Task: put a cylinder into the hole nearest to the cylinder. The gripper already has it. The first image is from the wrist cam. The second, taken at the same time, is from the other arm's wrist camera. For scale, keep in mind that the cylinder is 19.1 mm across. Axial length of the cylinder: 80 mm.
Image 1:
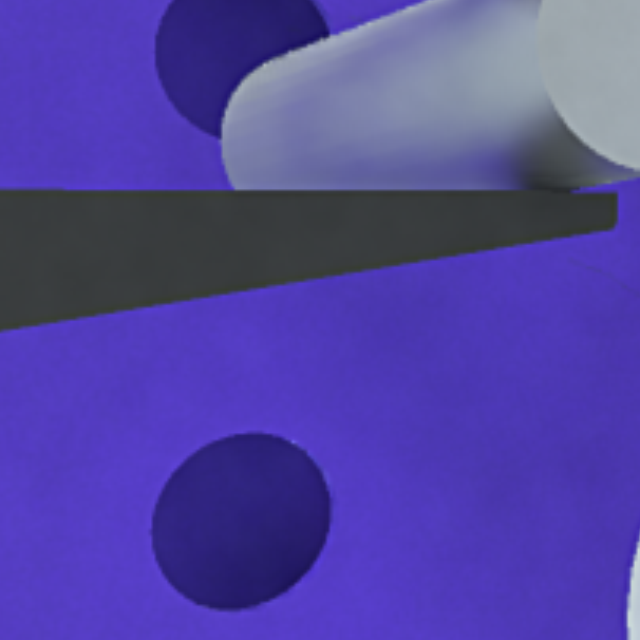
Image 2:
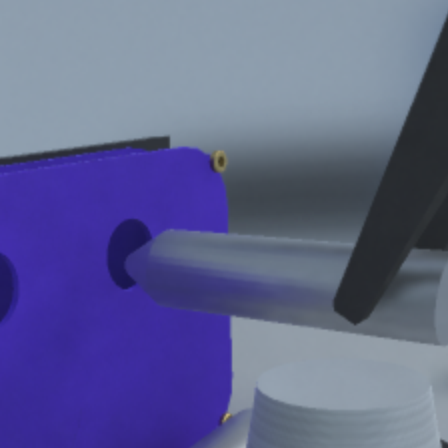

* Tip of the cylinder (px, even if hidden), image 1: (278, 156)

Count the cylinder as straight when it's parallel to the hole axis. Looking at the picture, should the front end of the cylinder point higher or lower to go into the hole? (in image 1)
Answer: higher

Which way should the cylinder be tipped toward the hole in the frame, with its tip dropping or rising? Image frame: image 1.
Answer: rising
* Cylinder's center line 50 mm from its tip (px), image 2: (313, 284)
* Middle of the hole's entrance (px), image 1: (250, 55)
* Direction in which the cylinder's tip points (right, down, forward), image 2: [-0.77, -0.15, 0.62]
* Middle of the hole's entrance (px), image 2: (130, 254)

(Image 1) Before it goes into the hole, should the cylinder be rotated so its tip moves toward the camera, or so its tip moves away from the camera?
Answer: It should be rotated so its tip moves away from the camera.

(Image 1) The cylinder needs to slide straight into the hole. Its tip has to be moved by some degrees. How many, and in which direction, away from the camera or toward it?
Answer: 3 degrees, away from the camera.
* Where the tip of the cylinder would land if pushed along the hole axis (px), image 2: (103, 261)

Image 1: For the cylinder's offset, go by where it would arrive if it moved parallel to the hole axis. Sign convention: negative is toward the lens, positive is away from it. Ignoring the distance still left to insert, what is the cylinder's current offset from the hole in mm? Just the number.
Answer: -1.5

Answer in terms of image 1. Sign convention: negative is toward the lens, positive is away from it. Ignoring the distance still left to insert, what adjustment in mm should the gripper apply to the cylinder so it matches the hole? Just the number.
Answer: 1.5
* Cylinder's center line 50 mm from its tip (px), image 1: (484, 97)
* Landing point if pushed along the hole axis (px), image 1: (248, 157)
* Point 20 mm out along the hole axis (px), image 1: (312, 45)
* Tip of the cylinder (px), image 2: (131, 264)
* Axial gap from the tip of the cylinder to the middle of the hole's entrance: 0.0098 m
